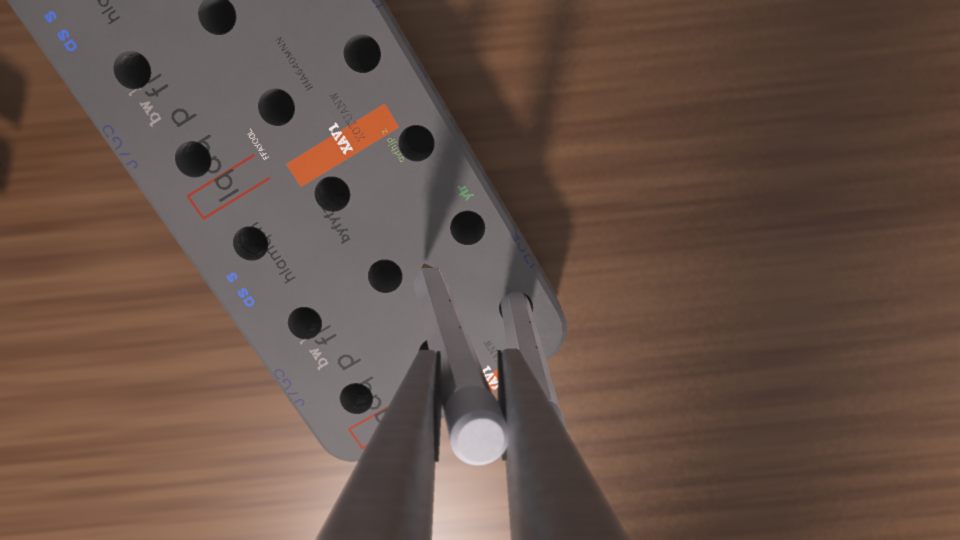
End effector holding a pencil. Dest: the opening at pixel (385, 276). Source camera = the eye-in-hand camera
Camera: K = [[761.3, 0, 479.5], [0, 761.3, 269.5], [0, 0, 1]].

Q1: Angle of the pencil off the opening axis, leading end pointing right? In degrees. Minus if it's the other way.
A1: -7
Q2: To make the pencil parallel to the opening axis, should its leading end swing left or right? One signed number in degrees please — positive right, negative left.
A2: 7
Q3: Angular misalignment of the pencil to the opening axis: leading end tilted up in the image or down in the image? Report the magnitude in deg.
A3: 0°
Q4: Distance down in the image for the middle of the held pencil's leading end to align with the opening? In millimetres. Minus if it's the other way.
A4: 3.9
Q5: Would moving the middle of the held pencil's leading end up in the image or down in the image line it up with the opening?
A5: down
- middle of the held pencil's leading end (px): [424, 264]
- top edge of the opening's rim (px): [384, 259]
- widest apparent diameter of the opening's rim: 35 px
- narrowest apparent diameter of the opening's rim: 33 px
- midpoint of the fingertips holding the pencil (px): [469, 377]
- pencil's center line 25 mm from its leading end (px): [431, 285]
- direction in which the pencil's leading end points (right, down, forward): [-0.14, -0.23, 0.96]
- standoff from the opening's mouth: 1.7 mm
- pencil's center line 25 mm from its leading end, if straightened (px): [419, 286]
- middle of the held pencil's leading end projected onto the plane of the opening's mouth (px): [424, 263]
